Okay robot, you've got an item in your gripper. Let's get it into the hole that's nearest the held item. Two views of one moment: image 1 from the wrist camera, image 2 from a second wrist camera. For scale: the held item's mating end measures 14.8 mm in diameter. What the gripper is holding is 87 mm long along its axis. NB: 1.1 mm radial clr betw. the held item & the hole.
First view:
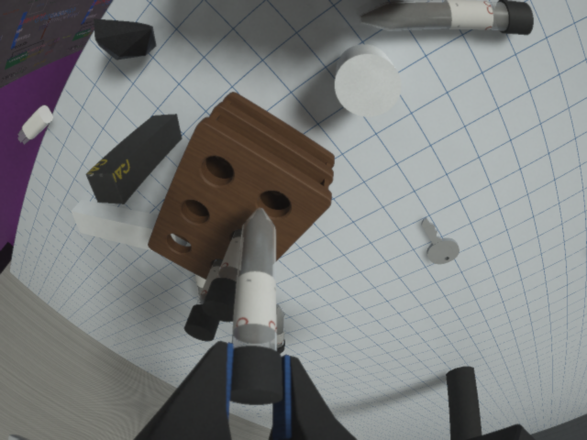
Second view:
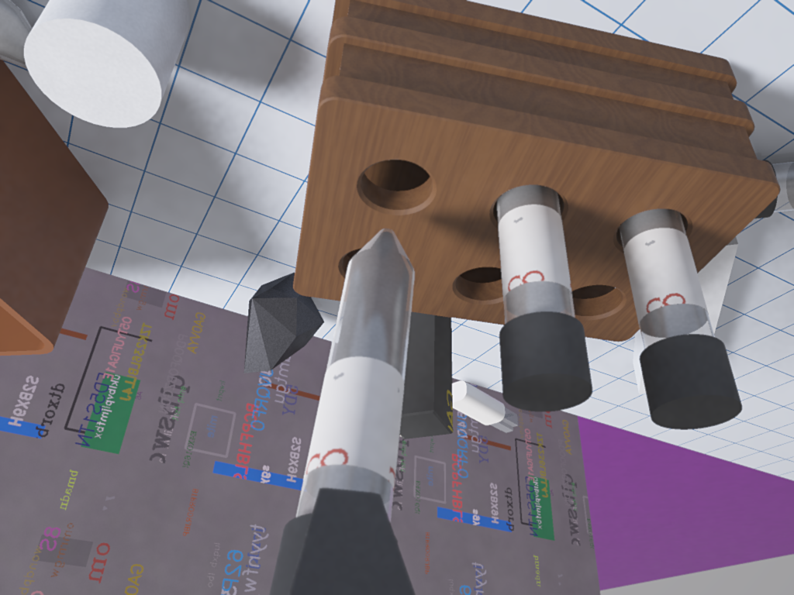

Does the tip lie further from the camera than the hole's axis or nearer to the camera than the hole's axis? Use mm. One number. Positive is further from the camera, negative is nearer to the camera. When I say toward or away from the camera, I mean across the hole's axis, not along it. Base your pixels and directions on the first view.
-2.2
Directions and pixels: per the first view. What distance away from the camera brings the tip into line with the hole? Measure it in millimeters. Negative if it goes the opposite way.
2.2
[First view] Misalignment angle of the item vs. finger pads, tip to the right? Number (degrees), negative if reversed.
1
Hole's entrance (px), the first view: (273, 205)
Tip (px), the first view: (259, 210)
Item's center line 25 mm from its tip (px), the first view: (257, 249)
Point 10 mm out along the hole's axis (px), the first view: (269, 218)
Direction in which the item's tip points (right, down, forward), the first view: [-0.04, -0.66, 0.75]
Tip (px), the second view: (387, 234)
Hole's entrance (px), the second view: (396, 188)
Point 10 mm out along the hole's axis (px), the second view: (394, 221)
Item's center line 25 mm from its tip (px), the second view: (375, 311)
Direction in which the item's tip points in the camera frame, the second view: [0.09, -0.71, 0.70]
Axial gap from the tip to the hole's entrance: 9.5 mm
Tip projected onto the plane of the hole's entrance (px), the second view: (388, 204)
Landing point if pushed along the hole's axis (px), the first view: (264, 198)
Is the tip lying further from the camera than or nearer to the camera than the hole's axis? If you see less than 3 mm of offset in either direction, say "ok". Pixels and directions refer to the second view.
Further
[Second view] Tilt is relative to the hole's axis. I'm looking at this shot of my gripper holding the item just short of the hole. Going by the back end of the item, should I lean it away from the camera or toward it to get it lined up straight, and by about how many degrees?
Away from the camera, 10°
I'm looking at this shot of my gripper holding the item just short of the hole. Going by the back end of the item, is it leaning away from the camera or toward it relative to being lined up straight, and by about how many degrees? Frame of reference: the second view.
Toward the camera, 10°
